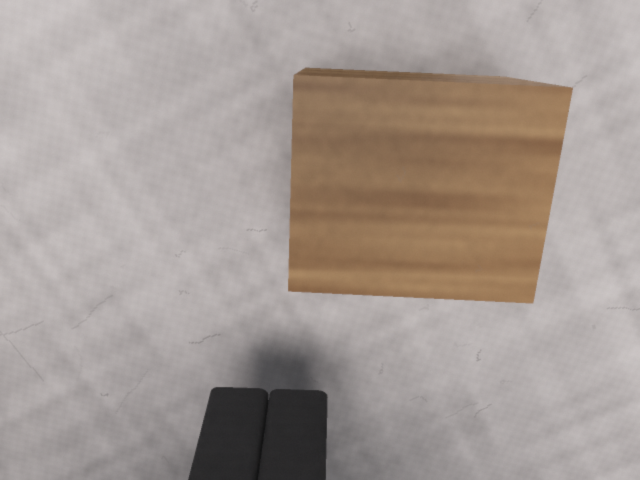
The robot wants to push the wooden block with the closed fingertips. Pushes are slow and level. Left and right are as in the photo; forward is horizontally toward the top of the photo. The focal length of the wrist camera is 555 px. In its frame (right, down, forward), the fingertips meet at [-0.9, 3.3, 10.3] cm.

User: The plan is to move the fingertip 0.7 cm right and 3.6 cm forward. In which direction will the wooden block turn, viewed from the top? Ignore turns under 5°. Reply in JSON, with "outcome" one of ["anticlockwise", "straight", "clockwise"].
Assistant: {"outcome": "clockwise"}
